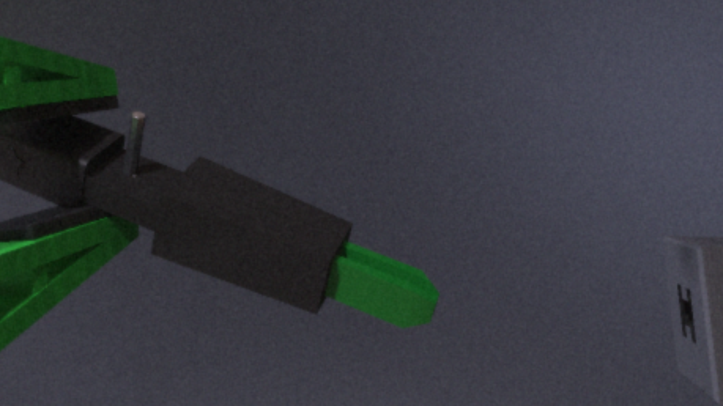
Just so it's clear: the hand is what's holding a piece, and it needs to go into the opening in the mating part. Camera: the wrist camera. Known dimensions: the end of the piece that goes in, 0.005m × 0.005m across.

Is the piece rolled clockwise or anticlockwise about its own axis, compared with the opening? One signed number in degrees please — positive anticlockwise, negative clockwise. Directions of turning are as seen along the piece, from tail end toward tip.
-25

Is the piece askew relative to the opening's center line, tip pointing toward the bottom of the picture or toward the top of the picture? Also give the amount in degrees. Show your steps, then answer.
Tip at (434, 308)
50 mm back along its center line: (59, 156)
If it were straight, that would be at (26, 288)
The difference has a component of 133.7 px toward the top of the picture
At about 7.64 px/mm, that's 133.7 / 7.64 = 17.5 mm
Its tail end leans asin(17.5 / 50) = 20° that way, so its tip points toward the bottom of the picture
Answer: down, 20°

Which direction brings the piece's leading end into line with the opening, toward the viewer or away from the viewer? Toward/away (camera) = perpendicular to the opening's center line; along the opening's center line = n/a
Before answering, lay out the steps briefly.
Tip at (434, 308), opening at (686, 313)
Gap along the axis ≈ 24.1 mm
Pushed straight in, it lands at (684, 319)
Its miss has a component of 2.7 px away from the viewer
Scale that way ≈ 2.34 px/mm
Offset = 2.7 / 2.34 = 1.2 mm
Answer: toward

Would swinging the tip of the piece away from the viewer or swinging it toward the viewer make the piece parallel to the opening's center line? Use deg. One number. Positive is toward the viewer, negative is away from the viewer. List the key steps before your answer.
If it were straight, the piece would be seen about 90° from end-on
It's seen about 92° from end-on
Its tail end leans 92 - 90 = 2° away from the viewer, so its tip points toward the viewer
Answer: -2

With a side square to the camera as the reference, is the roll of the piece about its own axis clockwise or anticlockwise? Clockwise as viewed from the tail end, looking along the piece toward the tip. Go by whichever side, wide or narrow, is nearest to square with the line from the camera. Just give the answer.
clockwise

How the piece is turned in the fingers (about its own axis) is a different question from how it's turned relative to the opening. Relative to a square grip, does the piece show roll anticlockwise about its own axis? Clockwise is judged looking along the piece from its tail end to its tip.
no

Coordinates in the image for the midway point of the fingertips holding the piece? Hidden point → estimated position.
(99, 154)

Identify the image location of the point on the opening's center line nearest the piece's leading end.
(434, 301)
